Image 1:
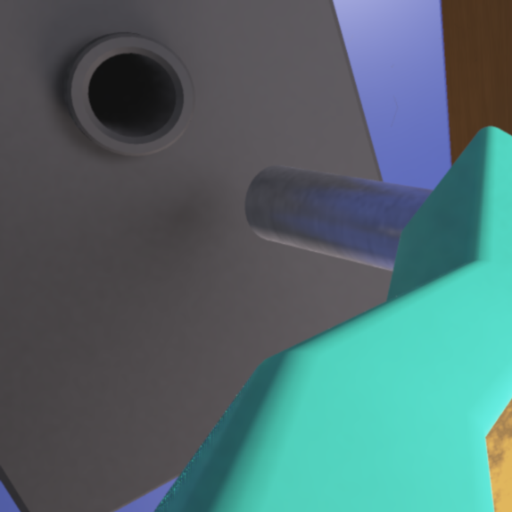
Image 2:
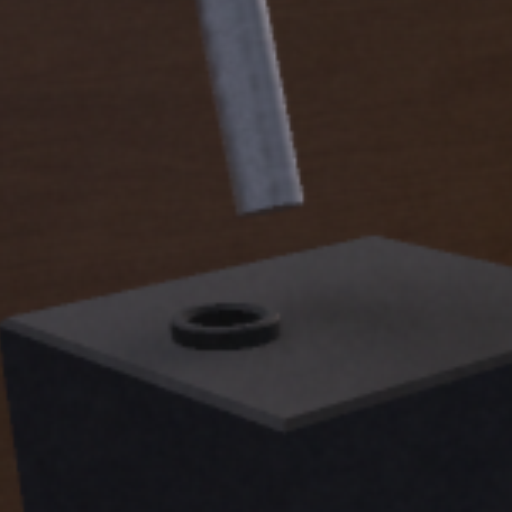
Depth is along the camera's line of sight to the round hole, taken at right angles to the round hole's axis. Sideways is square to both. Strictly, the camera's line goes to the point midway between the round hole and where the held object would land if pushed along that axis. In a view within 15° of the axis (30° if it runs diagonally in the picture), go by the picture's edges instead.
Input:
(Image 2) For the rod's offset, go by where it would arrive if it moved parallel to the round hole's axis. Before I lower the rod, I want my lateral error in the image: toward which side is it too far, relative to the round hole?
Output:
The right.
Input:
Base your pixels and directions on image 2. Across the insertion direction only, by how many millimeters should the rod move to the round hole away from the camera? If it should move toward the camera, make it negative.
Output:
-17.7 mm
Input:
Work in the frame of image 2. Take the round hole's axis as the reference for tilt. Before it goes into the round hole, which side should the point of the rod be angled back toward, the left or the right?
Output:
It should be angled back toward the left.
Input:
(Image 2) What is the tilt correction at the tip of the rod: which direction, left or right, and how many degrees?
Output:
Left, 8°
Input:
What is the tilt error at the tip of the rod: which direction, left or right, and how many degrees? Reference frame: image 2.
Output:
Right, 8°
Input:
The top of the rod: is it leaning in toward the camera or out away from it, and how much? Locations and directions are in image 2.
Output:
Out away from the camera, 17 degrees
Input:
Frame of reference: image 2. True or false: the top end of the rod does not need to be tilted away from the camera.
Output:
True
